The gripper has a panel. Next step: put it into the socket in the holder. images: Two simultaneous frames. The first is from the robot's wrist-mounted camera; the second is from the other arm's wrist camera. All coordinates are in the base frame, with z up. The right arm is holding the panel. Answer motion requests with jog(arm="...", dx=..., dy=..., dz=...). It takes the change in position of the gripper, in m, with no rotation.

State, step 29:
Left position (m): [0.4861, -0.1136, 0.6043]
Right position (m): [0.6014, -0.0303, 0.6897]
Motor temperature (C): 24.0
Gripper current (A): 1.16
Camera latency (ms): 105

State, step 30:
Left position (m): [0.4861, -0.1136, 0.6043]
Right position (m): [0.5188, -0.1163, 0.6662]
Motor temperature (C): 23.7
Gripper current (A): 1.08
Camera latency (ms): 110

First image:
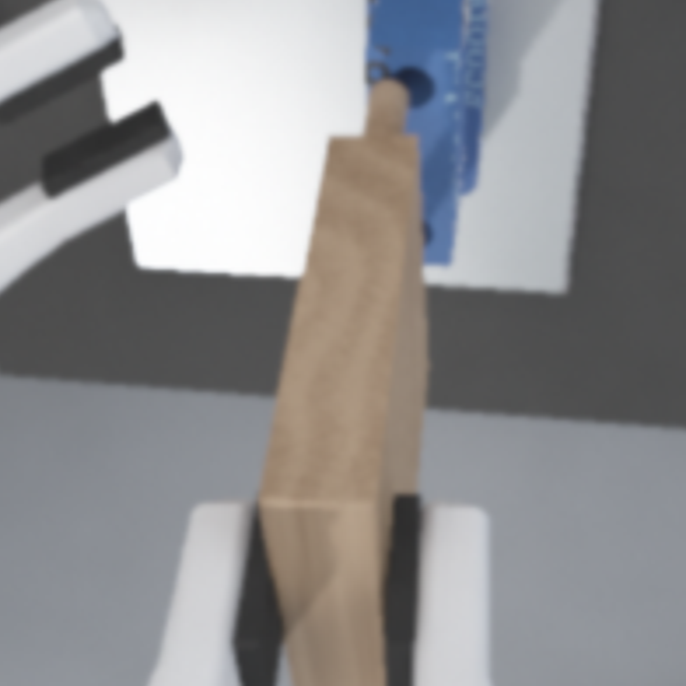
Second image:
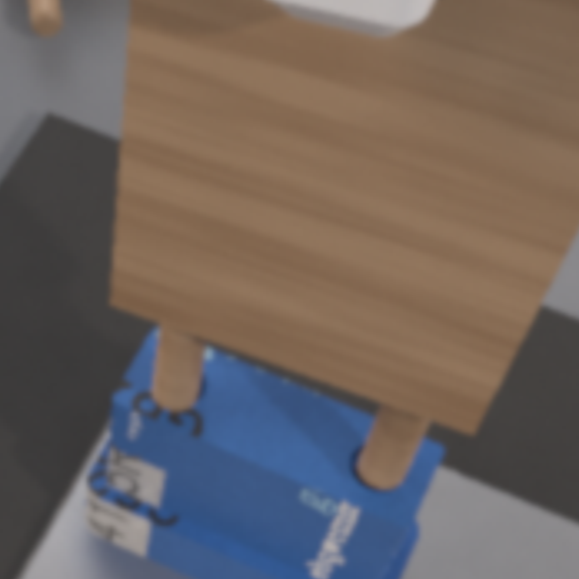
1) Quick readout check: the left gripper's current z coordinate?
0.6043 m

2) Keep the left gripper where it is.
jog(arm="left", dx=0.0000, dy=0.0000, dz=0.0000)

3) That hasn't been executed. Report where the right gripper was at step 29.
[0.6014, -0.0303, 0.6897]
